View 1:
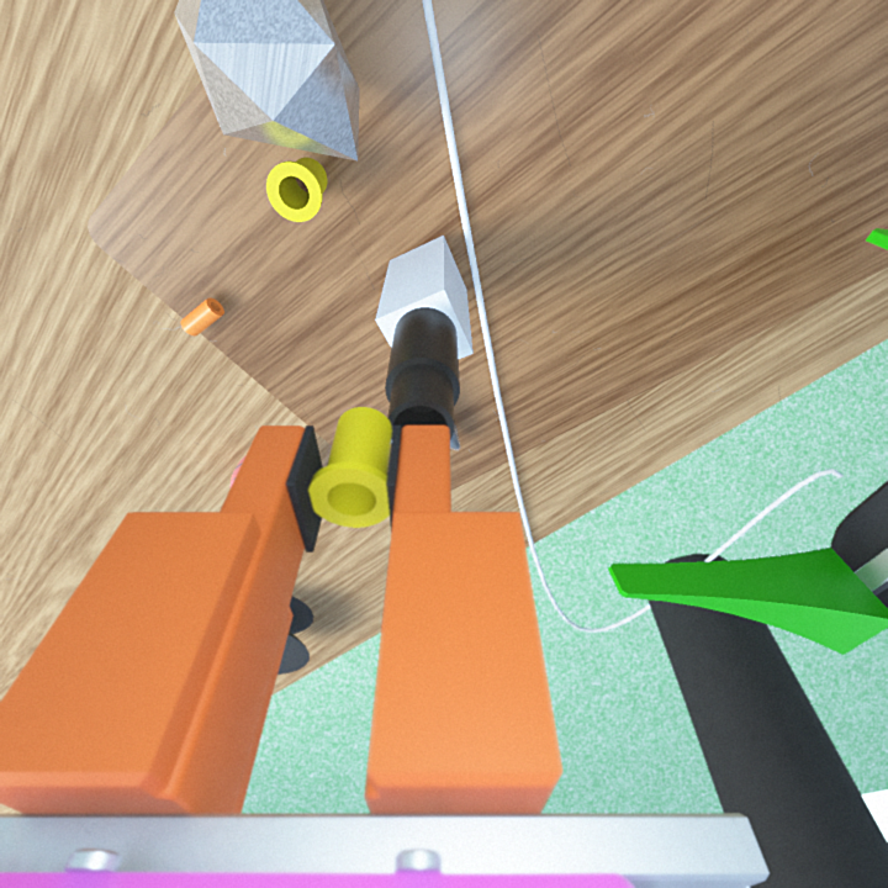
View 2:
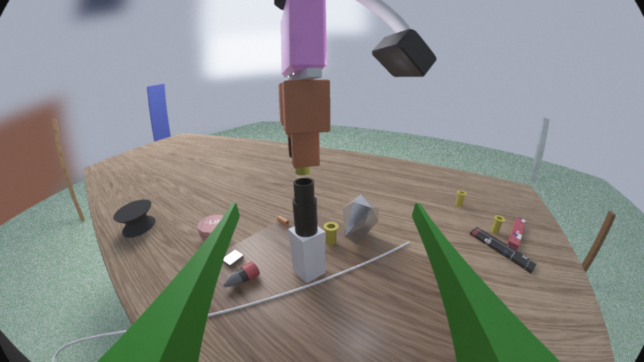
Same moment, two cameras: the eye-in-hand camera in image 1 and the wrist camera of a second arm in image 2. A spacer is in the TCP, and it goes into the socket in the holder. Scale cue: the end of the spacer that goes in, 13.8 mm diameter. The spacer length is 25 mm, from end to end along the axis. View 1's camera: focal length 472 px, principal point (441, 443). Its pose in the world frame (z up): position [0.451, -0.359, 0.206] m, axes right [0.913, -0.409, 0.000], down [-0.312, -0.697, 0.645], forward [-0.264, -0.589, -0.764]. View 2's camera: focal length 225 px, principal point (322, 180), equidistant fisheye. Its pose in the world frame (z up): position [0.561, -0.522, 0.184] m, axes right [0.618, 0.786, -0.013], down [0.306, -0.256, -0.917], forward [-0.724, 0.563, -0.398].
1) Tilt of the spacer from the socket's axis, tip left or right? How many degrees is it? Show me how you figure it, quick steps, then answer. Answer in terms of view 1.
Tip at (364, 428)
20 mm back along its center line: (354, 484)
If it were straight, that would be at (353, 484)
The difference has a component of 1.0 px right
At about 4.52 px/mm, that's 1.0 / 4.52 = 0.2 mm
Its tail end leans asin(0.2 / 20) = 1° that way, so its tip points left
Final answer: Left, 1°
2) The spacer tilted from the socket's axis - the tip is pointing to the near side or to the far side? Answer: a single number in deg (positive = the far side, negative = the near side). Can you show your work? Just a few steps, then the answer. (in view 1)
If it were straight, the spacer would be seen about 39° from end-on
It's seen about 39° from end-on
Its tail end leans 39 - 39 = 0°
Final answer: 0
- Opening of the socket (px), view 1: (420, 428)
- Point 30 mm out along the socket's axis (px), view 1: (415, 514)
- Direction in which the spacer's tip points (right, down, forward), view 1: [-0.01, -0.65, 0.76]
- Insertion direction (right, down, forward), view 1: [0.00, -0.65, 0.76]
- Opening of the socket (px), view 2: (303, 181)
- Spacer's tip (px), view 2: (303, 172)
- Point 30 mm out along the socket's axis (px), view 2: (302, 147)
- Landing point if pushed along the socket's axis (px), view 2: (303, 175)
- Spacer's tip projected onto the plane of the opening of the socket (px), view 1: (366, 421)
